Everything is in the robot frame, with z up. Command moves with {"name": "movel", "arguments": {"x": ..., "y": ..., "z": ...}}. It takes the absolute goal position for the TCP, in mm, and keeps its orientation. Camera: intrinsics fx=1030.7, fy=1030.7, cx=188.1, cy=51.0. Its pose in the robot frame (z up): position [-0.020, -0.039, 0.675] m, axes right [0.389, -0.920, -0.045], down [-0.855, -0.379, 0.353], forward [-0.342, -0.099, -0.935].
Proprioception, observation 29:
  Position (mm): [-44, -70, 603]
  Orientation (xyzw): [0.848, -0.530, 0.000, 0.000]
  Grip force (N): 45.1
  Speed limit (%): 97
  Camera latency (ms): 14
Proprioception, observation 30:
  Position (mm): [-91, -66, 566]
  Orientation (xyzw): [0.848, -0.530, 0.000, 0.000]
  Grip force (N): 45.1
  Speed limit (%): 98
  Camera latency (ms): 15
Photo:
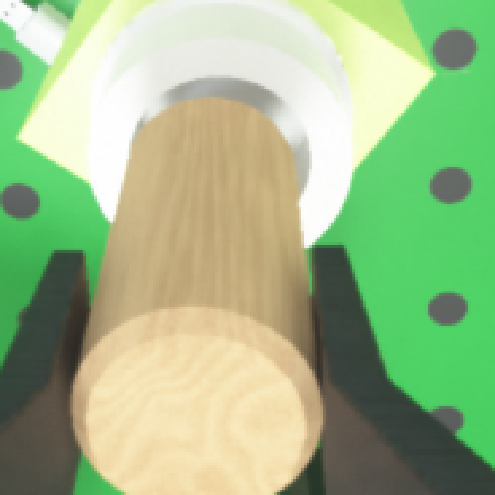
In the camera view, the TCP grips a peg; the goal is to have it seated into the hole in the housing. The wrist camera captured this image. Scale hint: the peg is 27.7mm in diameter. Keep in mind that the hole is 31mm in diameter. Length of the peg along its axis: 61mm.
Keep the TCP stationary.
{"name": "movel", "arguments": {"x": -91, "y": -66, "z": 566}}

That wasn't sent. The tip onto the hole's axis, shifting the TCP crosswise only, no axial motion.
{"name": "movel", "arguments": {"x": -91, "y": -67, "z": 566}}

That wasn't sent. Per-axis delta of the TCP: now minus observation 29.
[-47, 4, -37]
